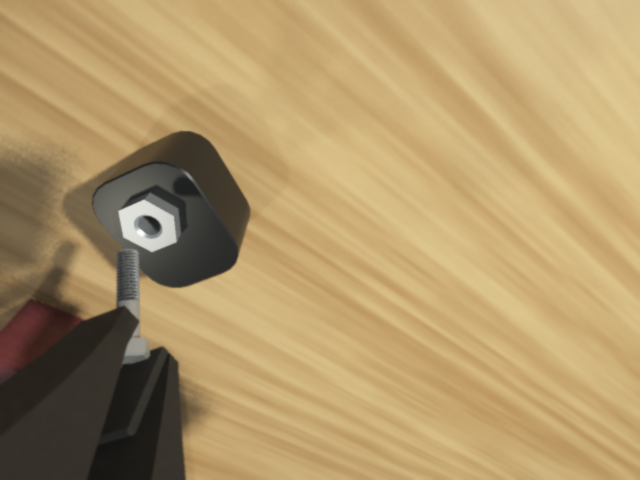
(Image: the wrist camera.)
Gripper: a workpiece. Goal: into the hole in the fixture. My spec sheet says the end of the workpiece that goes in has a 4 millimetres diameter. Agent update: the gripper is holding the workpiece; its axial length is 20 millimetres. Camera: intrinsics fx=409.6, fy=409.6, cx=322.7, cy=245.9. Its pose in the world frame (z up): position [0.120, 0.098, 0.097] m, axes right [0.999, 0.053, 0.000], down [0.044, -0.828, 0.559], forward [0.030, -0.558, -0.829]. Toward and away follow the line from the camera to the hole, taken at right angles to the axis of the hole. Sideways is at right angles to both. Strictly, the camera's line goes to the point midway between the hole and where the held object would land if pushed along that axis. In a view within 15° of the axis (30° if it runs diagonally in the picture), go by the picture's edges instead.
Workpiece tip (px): (128, 253)
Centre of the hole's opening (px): (148, 226)
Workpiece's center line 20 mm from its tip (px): (128, 357)
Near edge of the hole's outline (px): (153, 219)
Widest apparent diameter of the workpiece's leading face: 23 px
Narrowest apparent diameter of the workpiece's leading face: 9 px
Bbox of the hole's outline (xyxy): [136, 217, 159, 236]
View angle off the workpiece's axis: 63°
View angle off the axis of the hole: 38°
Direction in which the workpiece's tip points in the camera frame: [-0.20, -0.89, 0.41]
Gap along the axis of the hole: 10.2 mm
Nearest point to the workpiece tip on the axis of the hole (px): (129, 254)
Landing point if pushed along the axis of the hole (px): (147, 225)
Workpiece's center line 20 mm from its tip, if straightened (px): (75, 329)
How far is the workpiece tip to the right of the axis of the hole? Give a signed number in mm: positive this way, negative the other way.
-0.4
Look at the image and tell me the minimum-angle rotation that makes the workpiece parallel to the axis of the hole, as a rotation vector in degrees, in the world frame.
[-30, -14, 0]
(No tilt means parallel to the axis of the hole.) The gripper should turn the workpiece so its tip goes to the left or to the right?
So the tip goes to the right.
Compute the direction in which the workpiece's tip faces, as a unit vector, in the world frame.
[-0.23, 0.49, -0.84]
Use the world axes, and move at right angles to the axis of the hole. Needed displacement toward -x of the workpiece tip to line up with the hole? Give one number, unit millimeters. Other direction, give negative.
-0.2
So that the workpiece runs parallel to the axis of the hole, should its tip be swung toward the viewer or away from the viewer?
Away
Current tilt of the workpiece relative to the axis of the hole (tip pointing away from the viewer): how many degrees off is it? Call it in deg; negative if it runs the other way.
-17
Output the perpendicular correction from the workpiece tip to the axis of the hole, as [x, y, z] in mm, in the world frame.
[0.2, -0.3, 0.0]
